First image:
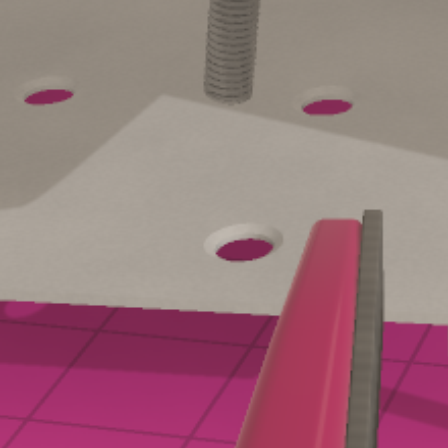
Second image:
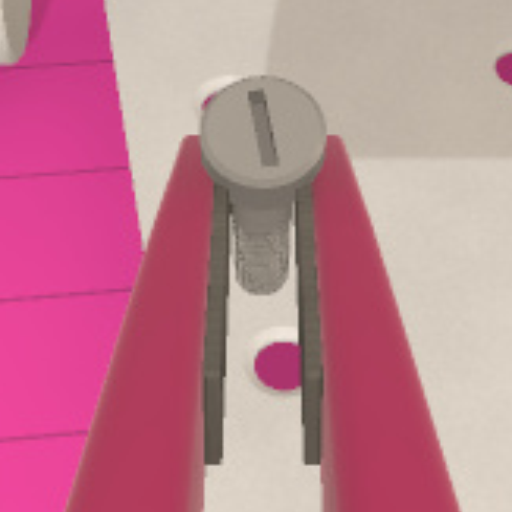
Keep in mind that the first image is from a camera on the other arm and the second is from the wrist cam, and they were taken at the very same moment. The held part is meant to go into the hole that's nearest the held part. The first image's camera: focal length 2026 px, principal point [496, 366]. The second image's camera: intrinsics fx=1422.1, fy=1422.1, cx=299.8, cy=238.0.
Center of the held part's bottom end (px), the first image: [227, 93]
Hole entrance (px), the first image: [243, 242]
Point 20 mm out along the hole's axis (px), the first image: [225, 98]
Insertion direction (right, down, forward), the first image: [0.04, 0.85, 0.53]
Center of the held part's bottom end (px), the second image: [261, 272]
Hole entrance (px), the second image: [284, 361]
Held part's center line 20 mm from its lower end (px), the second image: [262, 191]
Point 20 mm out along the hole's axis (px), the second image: [286, 268]
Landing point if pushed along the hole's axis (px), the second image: [261, 374]
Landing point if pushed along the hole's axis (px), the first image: [247, 254]

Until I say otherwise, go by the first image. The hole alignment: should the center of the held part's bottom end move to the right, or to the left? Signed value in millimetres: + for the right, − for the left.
-0.3

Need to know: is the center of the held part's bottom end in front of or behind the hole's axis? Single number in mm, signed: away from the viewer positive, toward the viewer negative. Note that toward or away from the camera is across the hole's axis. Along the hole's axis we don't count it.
-3.3

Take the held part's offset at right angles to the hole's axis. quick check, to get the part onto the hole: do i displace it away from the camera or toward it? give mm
away from the camera, 3.3 mm

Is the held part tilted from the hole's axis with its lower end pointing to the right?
No

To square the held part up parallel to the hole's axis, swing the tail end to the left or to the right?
Left

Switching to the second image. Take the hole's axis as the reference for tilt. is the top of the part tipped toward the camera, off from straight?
yes

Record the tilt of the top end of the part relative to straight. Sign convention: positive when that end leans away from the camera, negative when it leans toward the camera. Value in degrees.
-11°
